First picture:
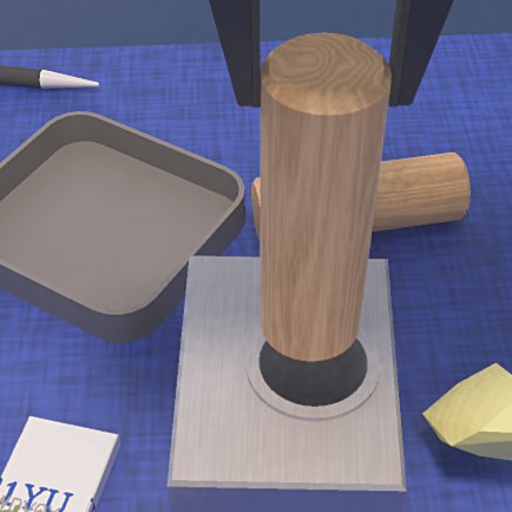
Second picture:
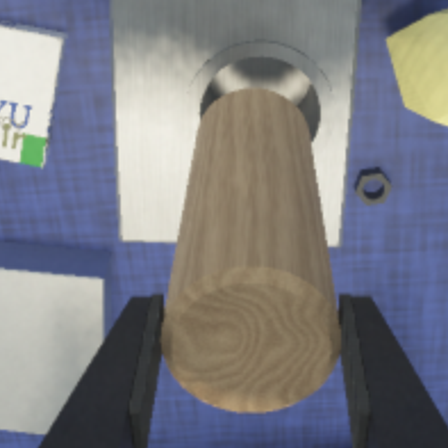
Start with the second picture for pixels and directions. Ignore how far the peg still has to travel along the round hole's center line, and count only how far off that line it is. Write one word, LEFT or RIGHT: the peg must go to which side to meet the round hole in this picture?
RIGHT

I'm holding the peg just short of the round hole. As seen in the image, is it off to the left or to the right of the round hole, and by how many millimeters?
To the left, 1.9 mm

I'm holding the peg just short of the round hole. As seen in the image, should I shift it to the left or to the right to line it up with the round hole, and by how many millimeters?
To the right, 1.9 mm
